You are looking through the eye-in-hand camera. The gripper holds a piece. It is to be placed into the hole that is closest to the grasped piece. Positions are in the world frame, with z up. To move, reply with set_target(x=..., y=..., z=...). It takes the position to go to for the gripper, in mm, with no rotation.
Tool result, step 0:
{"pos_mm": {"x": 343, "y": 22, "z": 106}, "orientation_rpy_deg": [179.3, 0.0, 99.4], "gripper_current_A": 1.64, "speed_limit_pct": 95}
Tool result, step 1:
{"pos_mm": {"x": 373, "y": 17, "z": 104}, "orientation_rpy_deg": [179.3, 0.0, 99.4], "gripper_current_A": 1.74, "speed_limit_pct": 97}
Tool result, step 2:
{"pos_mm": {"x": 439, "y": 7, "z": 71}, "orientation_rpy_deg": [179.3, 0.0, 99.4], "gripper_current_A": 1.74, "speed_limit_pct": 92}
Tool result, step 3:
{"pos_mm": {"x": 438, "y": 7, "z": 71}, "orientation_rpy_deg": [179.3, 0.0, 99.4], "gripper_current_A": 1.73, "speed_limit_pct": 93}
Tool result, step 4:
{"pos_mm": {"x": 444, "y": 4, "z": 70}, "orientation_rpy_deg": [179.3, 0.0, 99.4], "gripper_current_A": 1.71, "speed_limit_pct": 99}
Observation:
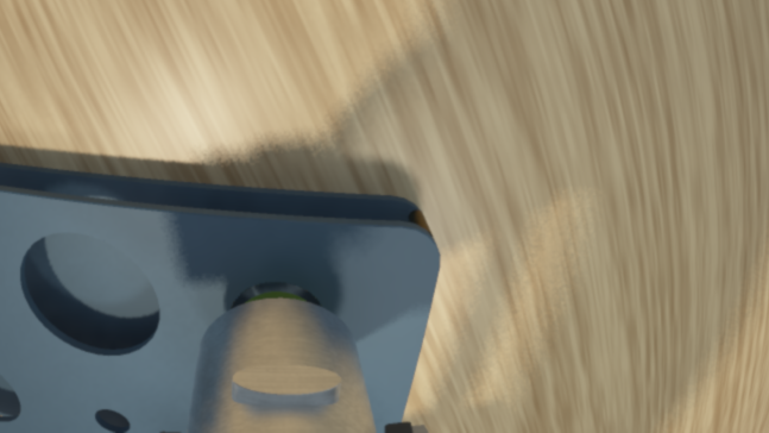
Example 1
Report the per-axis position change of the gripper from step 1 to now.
{"x": 71, "y": -13, "z": -34}
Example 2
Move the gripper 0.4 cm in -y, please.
set_target(x=444, y=0, z=70)
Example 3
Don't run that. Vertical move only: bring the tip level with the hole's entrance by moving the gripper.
set_target(x=444, y=4, z=69)
